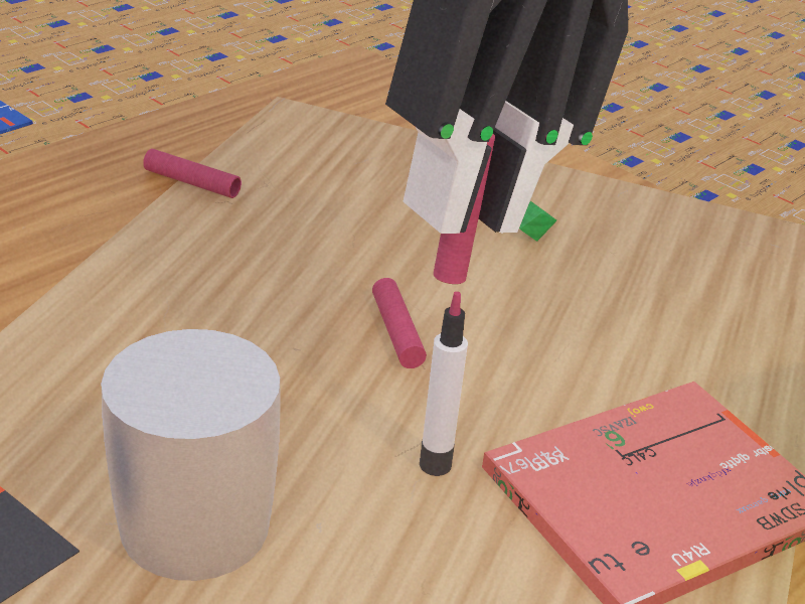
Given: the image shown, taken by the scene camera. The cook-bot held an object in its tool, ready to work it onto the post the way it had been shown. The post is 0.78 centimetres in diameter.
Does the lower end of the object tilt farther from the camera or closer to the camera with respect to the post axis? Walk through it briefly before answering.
If it were straight, the object would be seen about 57° from end-on
It's seen about 67° from end-on
Its upper end leans 67 - 57 = 10° farther from the camera, so its lower end points closer to the camera
Final answer: closer
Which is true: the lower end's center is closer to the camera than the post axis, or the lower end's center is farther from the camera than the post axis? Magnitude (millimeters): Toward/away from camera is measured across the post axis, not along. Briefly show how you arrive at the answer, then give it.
Lower end at (449, 277), post at (457, 293)
Gap along the axis ≈ 2.5 mm
Pushed straight on, it lands at (448, 283)
Its miss has a component of 8.5 px farther from the camera
Scale that way ≈ 1.65 px/mm
Offset = 8.5 / 1.65 = 5.2 mm
Final answer: farther, 5.2 mm
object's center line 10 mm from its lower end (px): (454, 250)
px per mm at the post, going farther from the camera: 1.7
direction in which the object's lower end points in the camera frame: [-0.16, 0.90, 0.41]
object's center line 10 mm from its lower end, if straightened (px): (452, 252)
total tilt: 11°
